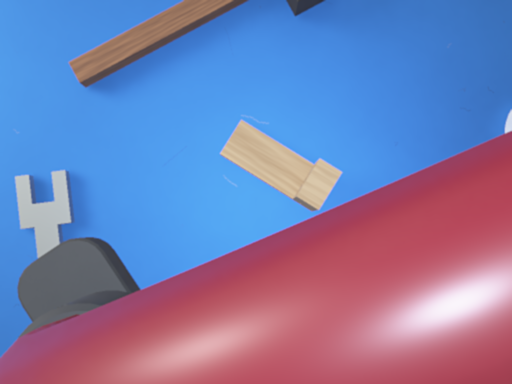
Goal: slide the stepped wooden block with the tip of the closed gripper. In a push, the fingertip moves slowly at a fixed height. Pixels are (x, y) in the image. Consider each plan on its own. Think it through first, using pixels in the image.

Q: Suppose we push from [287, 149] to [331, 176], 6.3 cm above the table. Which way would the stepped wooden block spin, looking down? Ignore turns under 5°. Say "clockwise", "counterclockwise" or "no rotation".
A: Center of mass: [293, 174]
Looking along the push, its line passes 1.2 cm left of the center of mass.
Pushing on the left turns it clockwise.
Answer: clockwise

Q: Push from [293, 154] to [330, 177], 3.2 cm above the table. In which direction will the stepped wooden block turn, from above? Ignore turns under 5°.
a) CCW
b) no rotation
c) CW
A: Center of mass: [293, 174]
Looking along the push, its line passes 1.4 cm left of the center of mass.
Pushing on the left turns it clockwise.
Answer: c

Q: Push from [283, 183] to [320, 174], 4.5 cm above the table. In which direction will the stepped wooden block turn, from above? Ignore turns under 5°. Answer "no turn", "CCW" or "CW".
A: Center of mass: [293, 174]
Looking along the push, its line passes 0.7 cm right of the center of mass.
Pushing on the right turns it counterclockwise.
Answer: CCW

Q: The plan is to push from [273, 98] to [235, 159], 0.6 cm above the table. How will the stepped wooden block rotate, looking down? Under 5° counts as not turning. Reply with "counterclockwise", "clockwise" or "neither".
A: Center of mass: [293, 174]
Looking along the push, its line passes 5.4 cm right of the center of mass.
Pushing on the right turns it counterclockwise.
Answer: counterclockwise

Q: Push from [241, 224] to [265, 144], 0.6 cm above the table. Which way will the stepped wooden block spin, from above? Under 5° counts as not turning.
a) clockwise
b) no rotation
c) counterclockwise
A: Center of mass: [293, 174]
Looking along the push, its line passes 3.3 cm left of the center of mass.
Pushing on the left turns it clockwise.
Answer: a

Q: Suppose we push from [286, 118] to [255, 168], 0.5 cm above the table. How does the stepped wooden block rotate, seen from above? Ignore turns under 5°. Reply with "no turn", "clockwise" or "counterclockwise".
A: Center of mass: [293, 174]
Looking along the push, its line passes 3.3 cm right of the center of mass.
Pushing on the right turns it counterclockwise.
Answer: counterclockwise
